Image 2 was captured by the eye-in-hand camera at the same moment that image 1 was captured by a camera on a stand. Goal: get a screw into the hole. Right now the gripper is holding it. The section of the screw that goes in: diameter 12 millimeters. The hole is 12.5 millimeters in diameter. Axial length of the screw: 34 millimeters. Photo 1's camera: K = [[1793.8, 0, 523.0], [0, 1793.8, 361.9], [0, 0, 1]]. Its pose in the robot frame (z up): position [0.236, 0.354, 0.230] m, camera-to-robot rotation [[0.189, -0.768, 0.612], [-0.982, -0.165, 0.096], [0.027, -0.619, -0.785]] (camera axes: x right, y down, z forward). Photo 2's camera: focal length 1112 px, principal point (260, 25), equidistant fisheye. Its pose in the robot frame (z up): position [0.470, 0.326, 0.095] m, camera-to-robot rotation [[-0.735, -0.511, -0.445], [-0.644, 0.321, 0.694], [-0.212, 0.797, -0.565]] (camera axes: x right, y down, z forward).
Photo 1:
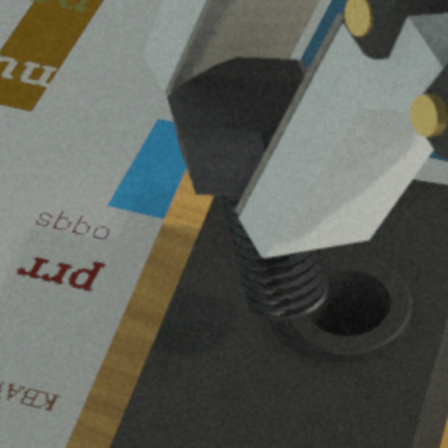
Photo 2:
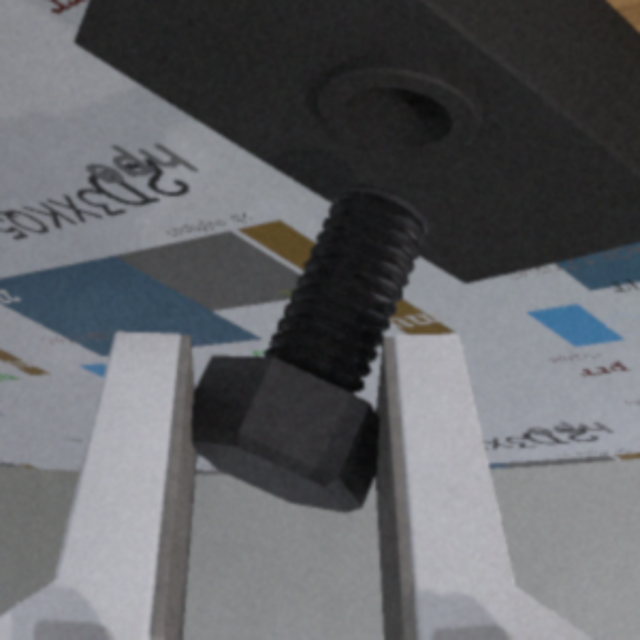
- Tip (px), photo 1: (287, 296)
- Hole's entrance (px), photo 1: (348, 303)
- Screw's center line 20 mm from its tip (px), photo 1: (263, 182)
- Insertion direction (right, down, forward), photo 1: [-0.03, 0.62, 0.78]
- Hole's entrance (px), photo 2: (397, 118)
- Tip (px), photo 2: (383, 210)
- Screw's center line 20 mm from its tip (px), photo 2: (318, 361)
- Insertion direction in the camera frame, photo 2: [0.21, -0.80, 0.57]
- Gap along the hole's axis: 0.0072 m
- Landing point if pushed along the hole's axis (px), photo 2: (392, 158)
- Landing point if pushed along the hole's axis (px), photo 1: (291, 328)
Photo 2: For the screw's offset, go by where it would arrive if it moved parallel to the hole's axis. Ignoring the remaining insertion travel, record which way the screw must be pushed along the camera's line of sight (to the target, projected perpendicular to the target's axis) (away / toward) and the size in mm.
Toward, 9.3 mm
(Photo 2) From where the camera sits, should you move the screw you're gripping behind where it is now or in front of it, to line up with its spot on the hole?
In front
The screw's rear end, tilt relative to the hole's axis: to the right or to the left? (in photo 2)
Left
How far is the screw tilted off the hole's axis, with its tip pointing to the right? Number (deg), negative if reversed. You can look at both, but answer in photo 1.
5
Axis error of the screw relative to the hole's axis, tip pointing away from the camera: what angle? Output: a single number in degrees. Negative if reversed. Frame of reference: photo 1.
-10
